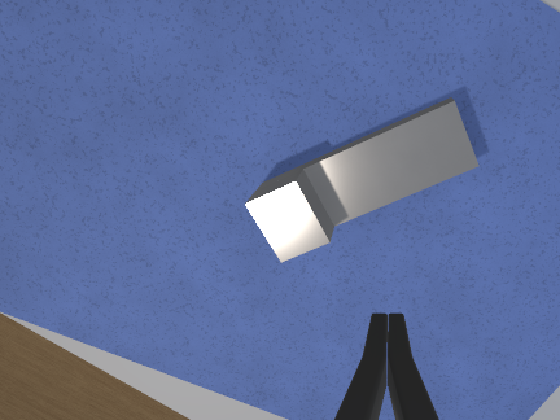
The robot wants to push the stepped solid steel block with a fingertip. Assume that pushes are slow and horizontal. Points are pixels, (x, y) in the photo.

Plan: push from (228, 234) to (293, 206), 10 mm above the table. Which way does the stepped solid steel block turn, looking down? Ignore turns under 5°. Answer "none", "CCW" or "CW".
none
